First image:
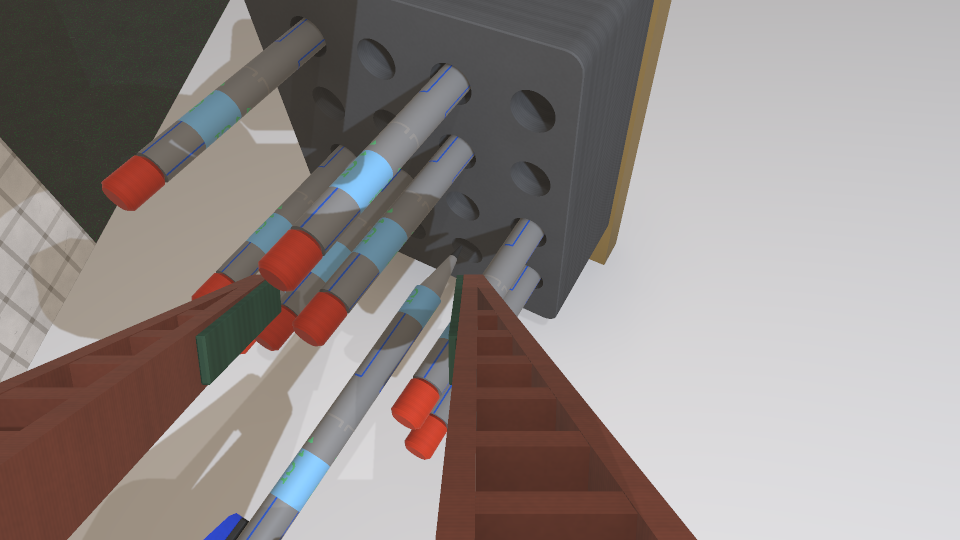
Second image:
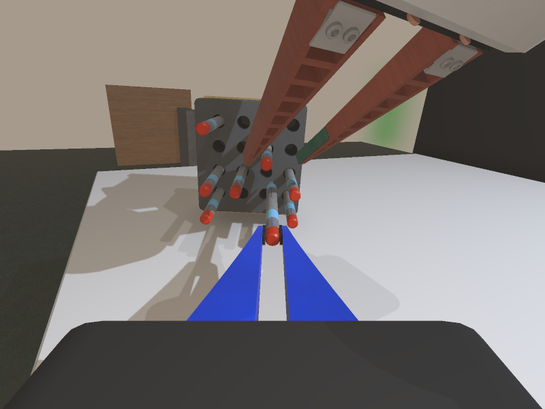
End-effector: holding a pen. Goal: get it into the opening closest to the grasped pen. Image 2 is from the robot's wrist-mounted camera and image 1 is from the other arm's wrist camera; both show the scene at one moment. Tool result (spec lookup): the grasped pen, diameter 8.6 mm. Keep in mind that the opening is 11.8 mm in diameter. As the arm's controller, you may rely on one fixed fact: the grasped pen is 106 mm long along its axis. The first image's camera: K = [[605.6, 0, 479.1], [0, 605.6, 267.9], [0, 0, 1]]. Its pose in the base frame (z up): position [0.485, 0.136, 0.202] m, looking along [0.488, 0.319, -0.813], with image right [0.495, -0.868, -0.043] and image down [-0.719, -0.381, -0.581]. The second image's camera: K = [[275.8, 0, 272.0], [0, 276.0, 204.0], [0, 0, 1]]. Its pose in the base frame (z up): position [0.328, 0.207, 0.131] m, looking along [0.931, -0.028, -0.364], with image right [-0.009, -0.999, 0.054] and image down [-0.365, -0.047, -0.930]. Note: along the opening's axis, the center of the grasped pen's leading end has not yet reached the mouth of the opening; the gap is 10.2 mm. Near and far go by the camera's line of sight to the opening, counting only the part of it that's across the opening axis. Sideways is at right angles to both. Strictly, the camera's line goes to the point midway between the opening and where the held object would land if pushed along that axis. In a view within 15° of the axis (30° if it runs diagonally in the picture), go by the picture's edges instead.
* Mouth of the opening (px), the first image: (462,206)
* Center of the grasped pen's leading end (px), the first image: (461,246)
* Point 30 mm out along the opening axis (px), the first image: (408,277)
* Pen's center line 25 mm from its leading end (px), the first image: (416,310)
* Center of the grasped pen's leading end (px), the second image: (271,180)
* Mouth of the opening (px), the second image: (266,172)
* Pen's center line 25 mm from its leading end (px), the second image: (271,190)
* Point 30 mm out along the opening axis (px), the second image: (265,181)
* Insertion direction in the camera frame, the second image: [-0.01, -0.37, 0.93]
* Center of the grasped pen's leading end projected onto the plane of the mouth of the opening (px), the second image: (271,177)
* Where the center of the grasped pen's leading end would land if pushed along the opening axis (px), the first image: (478,223)
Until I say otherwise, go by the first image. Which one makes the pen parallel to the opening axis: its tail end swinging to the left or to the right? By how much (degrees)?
1° left
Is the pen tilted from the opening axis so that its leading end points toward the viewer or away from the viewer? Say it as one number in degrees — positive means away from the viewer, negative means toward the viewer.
-2
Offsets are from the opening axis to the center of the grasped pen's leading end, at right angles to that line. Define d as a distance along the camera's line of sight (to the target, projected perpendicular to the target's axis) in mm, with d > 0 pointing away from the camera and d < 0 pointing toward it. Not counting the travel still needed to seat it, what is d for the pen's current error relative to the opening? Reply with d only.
2
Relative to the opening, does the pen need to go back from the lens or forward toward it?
Forward toward the lens, 2 mm.
